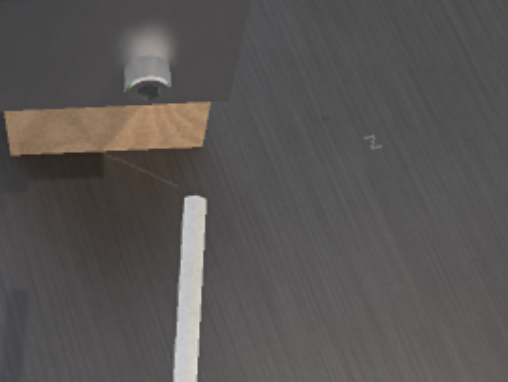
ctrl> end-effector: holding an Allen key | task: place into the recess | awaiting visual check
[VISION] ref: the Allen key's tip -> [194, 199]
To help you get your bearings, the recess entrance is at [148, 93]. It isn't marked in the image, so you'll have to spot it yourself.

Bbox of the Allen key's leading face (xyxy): [183, 194, 206, 205]
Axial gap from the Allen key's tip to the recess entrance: 25.2 mm
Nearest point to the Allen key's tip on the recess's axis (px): [157, 221]
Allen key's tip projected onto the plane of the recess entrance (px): [183, 67]
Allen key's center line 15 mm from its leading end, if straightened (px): [202, 286]
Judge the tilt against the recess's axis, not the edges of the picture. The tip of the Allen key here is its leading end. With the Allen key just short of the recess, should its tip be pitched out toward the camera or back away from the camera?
Back away from the camera
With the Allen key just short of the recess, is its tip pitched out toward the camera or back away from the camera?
Out toward the camera
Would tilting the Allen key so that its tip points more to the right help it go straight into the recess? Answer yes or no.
no
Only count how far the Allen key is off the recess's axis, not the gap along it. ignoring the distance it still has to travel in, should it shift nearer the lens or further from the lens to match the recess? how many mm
further from the lens, 5.8 mm
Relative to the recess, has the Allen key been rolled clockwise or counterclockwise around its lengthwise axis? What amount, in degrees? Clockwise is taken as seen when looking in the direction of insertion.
Can't tell exactly from this view: probably between 23.0 degrees clockwise and 10.0 degrees counterclockwise. I'd look again from closer, or from another side.
